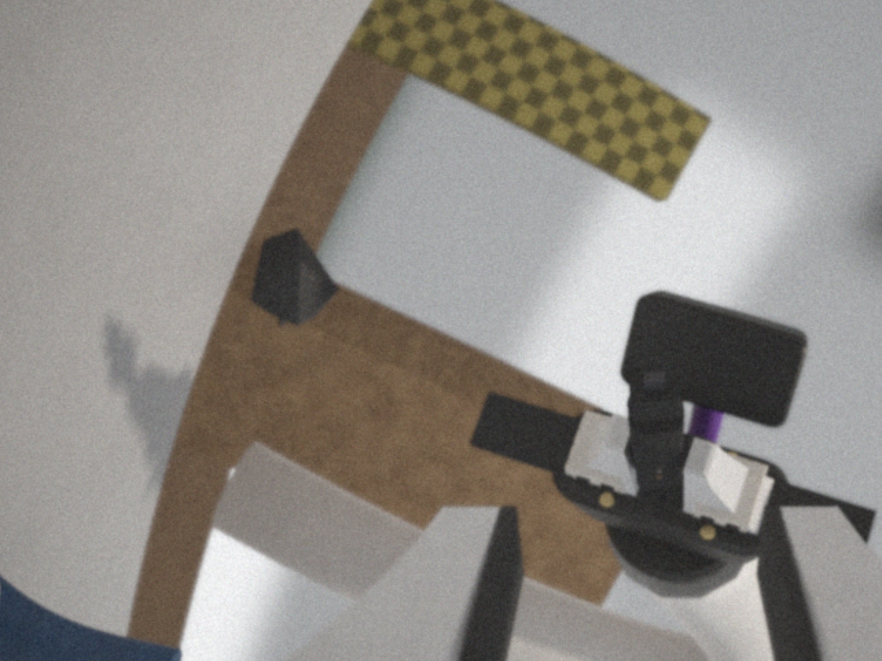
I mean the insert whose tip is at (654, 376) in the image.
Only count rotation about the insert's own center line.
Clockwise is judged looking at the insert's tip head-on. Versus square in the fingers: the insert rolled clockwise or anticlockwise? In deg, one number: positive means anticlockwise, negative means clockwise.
24

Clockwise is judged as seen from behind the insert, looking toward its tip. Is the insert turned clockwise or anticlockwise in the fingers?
clockwise
